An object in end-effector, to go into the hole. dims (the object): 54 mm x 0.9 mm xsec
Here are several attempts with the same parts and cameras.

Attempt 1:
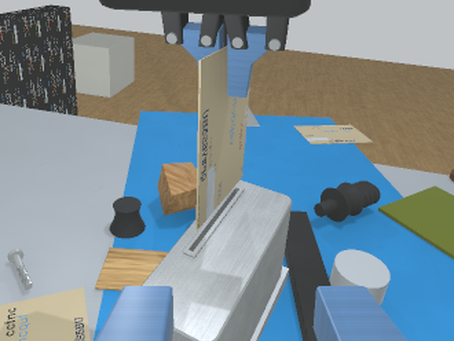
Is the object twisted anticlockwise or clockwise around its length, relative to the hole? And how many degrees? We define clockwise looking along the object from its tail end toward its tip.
0°
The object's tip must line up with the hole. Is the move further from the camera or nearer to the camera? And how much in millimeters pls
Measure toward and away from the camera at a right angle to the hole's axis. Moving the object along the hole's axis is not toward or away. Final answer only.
3 mm nearer
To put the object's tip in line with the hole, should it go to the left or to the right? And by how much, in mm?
2 mm left
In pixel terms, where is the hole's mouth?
(216, 216)

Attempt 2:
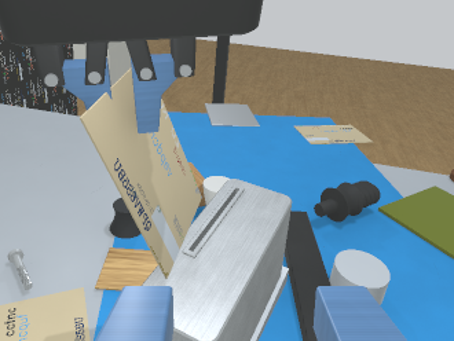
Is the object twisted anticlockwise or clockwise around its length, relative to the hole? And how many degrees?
12° anticlockwise
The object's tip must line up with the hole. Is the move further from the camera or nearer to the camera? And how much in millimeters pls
18 mm further
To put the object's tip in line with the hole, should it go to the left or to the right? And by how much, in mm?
16 mm right
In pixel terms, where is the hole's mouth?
(216, 216)

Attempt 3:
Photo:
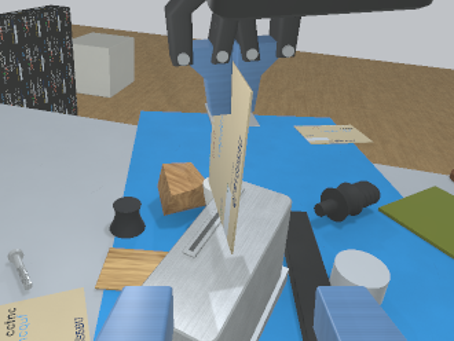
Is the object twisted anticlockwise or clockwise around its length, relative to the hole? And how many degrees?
40° anticlockwise
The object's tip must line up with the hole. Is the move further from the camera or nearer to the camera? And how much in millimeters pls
6 mm further
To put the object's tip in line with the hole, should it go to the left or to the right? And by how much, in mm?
2 mm left
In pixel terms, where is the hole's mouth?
(216, 216)

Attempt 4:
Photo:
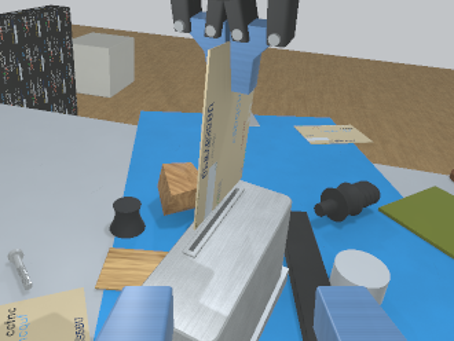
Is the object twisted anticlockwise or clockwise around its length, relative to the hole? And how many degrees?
0°
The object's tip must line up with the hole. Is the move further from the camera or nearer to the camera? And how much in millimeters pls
3 mm further
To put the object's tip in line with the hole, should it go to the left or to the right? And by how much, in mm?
2 mm left
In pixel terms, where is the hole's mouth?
(216, 216)

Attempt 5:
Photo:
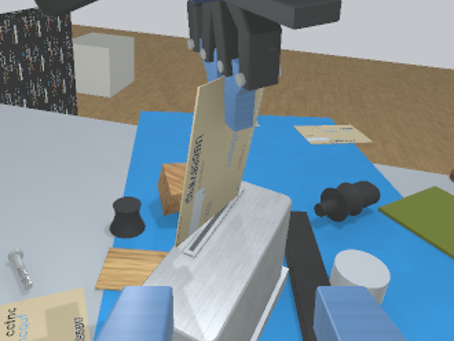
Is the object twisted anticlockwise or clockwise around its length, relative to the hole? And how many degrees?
9° clockwise
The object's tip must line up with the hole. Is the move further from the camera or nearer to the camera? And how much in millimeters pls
7 mm further
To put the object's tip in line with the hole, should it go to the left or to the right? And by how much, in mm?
4 mm right
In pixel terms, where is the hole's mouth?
(216, 216)

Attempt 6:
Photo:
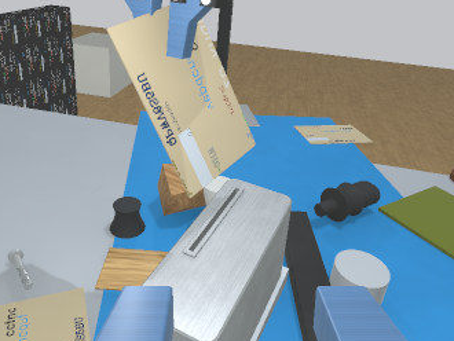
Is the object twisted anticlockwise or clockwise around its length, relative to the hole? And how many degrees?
14° clockwise
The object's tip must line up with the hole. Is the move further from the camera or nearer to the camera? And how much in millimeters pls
4 mm nearer
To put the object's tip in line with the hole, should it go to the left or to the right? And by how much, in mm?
4 mm left
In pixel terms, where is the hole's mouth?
(216, 216)

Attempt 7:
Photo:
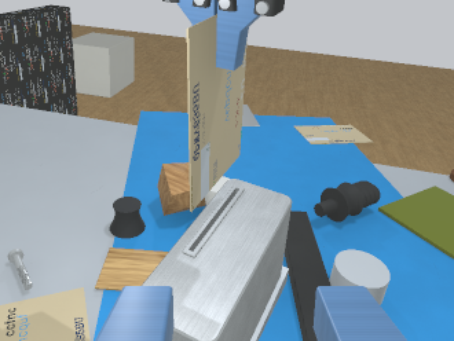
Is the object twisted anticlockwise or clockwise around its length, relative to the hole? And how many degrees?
0°
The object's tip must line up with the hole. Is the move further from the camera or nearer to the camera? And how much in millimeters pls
0 mm
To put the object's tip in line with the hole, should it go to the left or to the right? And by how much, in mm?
0 mm
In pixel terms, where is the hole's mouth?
(216, 216)

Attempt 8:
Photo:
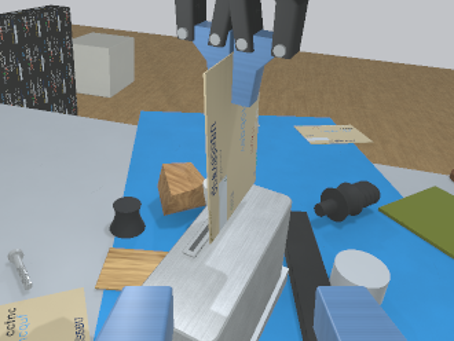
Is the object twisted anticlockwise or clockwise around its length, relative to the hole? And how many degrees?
0°
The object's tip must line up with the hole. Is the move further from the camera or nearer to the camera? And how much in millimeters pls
6 mm further
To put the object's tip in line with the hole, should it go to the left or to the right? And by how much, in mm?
10 mm left
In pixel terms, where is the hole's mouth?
(216, 216)
